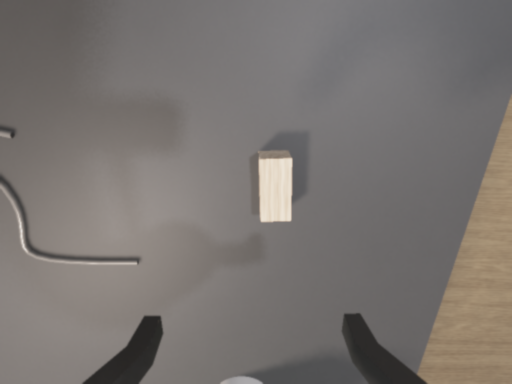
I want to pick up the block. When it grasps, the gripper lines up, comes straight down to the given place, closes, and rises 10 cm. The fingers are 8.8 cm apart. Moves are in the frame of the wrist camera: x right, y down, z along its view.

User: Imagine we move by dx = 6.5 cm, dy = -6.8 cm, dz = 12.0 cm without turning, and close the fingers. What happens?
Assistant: A finger hits the block on the way in.

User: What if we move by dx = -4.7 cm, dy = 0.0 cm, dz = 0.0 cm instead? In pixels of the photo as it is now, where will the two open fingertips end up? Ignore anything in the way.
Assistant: [66, 324] and [247, 322]

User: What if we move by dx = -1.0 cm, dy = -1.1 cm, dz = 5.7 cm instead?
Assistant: [173, 271] and [304, 270]
